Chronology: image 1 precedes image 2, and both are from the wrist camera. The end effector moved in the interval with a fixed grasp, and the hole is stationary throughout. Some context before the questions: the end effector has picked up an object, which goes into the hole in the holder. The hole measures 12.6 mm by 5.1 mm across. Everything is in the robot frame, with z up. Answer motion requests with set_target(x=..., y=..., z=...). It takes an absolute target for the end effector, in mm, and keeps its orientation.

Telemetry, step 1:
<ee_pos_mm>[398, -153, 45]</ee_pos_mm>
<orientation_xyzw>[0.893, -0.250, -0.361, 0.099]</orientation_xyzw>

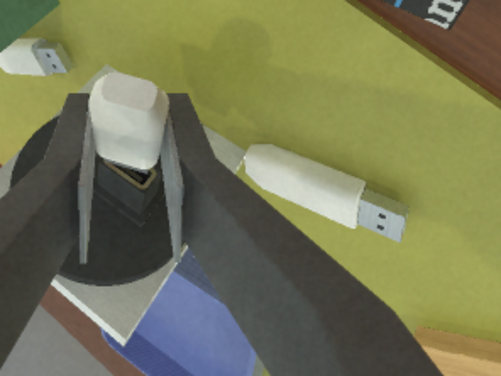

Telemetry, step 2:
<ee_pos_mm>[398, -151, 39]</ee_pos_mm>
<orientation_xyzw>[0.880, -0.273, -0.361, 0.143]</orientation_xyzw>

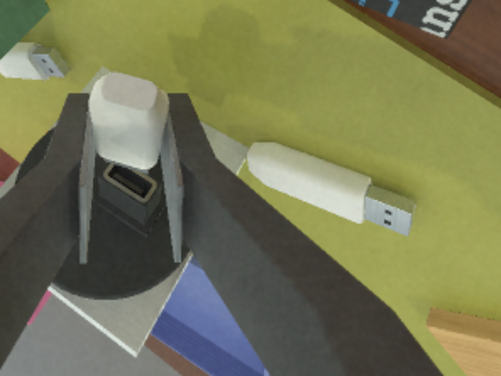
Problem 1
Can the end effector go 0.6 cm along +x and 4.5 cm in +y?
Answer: set_target(x=404, y=-106, z=39)
